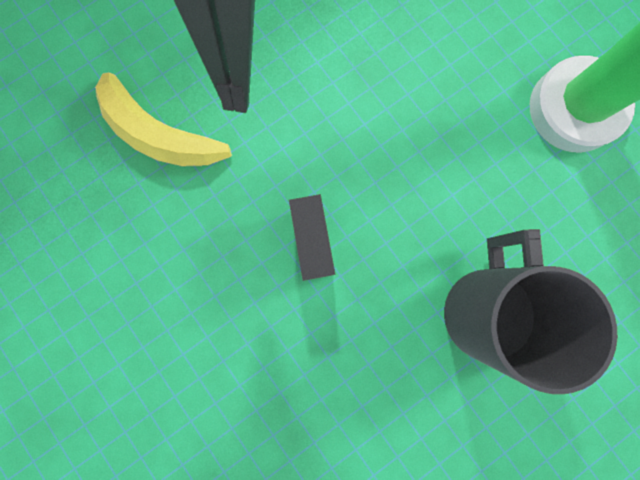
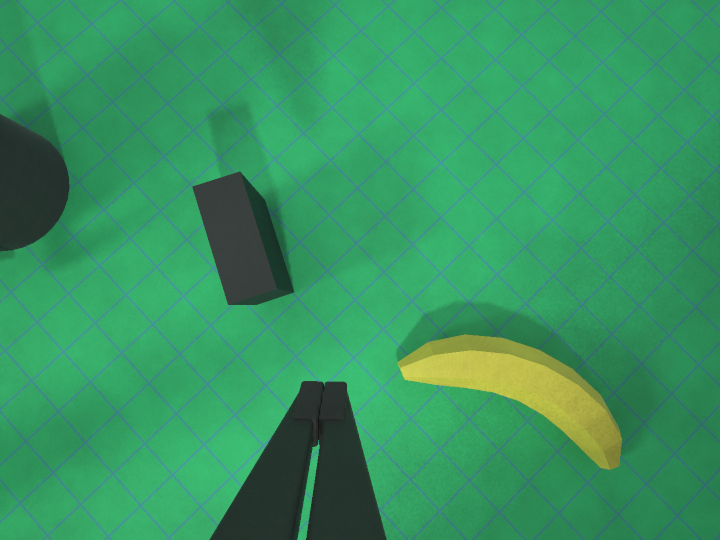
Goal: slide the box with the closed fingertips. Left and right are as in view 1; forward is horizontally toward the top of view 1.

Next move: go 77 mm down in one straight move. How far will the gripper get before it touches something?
All the way
